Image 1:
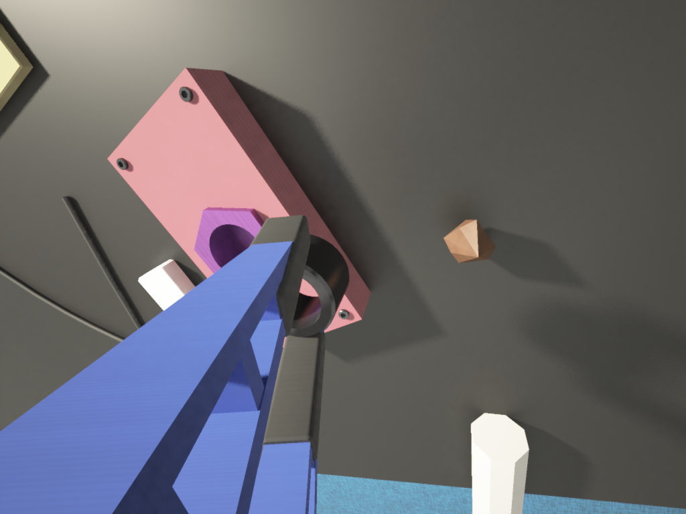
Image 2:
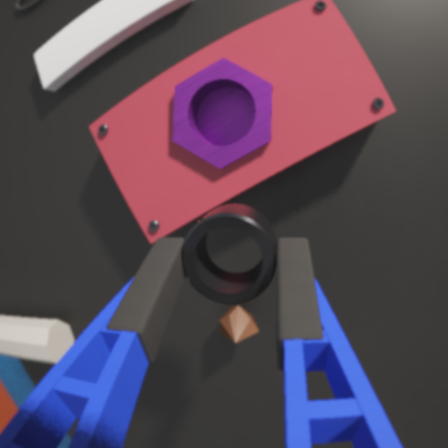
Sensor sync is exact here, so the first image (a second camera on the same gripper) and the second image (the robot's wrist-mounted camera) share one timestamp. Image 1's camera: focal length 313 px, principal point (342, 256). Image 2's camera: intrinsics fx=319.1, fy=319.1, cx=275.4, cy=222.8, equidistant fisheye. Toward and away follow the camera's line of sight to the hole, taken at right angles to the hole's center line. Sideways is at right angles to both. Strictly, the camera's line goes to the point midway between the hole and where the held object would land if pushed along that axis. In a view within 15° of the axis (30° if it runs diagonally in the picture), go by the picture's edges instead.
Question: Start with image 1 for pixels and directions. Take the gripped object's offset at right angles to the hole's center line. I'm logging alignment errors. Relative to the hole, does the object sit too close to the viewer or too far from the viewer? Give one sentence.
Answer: It sits too close to the viewer.
